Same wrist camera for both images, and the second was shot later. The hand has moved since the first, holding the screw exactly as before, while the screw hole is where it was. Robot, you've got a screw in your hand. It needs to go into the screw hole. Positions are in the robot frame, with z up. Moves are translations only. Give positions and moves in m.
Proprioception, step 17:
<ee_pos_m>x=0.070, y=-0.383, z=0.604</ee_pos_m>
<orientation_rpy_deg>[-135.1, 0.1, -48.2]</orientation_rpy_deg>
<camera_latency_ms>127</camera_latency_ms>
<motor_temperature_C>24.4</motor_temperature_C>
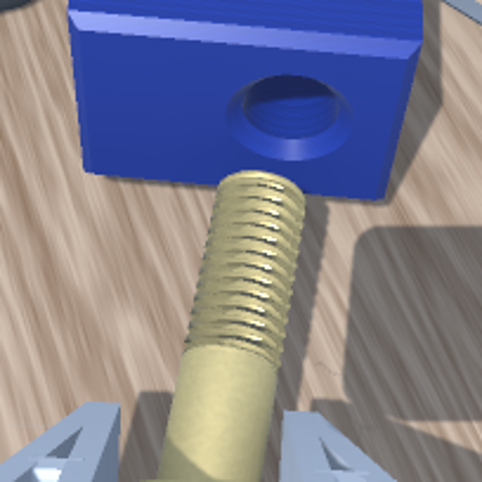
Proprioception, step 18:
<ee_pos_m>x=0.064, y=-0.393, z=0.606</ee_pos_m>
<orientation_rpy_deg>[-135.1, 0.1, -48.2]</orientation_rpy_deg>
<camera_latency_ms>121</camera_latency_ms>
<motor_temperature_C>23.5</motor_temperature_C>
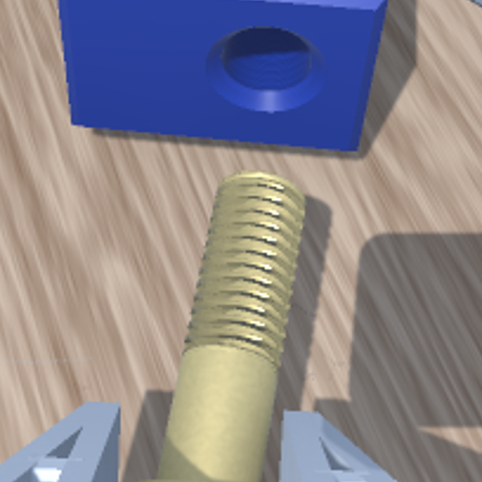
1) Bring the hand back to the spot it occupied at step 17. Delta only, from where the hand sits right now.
x=0.006, y=0.010, z=-0.002
